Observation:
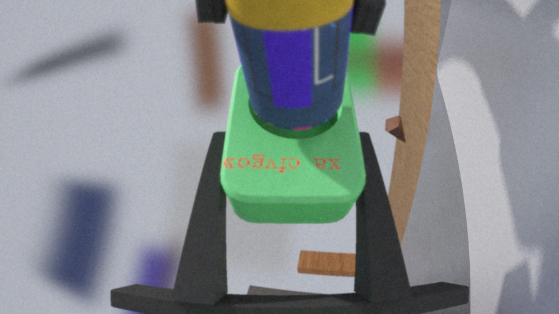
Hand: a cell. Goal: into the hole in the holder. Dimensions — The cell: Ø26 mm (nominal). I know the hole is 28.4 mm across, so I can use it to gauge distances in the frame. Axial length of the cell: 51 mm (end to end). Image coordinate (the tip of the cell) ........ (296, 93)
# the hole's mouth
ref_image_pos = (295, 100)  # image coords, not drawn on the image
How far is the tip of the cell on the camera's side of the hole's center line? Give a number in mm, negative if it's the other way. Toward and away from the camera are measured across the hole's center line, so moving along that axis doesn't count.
3

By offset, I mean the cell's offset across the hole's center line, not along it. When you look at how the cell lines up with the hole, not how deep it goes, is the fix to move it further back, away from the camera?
Yes

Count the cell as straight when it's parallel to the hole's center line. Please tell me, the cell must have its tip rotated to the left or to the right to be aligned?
To the left.

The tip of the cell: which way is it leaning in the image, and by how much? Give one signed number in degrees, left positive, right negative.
-5°

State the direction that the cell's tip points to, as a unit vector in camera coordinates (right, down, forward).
[0.08, 0.50, 0.86]

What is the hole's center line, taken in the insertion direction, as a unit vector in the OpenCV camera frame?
[0.00, 0.50, 0.87]

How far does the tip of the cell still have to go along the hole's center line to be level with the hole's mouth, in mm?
6 mm

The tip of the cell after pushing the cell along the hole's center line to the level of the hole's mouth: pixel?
(295, 107)
